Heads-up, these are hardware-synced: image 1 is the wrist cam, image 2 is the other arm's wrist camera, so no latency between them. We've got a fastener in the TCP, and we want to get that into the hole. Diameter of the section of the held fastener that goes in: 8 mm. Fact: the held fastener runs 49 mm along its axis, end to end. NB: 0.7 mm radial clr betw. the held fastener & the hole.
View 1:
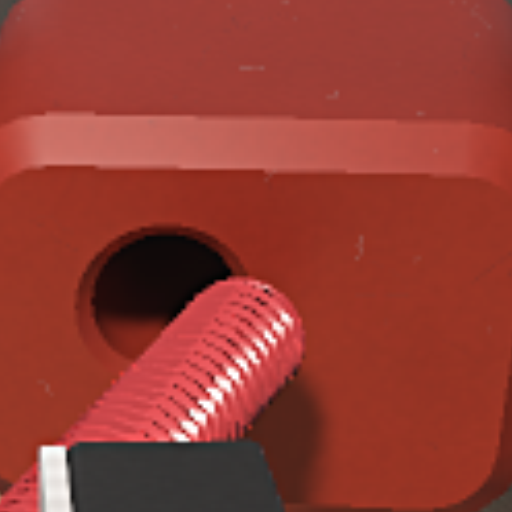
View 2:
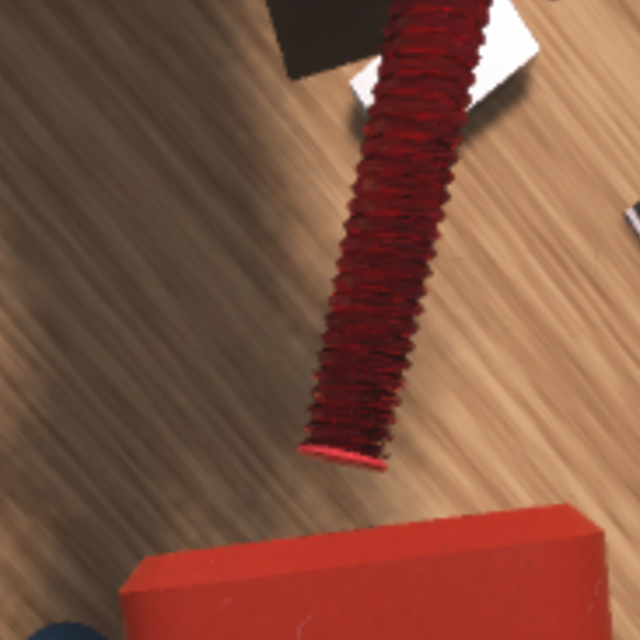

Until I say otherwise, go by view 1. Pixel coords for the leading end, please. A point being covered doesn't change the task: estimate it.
(247, 334)
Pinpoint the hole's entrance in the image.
(164, 308)
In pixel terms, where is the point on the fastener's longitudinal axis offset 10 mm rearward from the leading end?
(187, 400)
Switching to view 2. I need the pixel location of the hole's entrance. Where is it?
(412, 522)
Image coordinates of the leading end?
(341, 462)
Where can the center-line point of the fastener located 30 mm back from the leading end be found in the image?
(426, 74)
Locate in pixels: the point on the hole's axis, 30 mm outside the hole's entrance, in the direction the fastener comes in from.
(371, 140)
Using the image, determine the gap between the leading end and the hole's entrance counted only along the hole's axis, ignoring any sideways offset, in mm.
6 mm
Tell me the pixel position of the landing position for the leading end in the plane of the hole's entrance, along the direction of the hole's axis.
(349, 530)
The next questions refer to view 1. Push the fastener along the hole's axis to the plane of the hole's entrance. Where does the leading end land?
(248, 298)
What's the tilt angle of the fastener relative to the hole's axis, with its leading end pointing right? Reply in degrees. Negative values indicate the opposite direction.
19
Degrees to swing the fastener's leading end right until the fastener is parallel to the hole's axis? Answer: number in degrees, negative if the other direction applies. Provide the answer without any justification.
-19
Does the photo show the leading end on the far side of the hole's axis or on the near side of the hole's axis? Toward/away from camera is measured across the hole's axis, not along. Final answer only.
near side
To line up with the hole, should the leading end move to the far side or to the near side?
far side
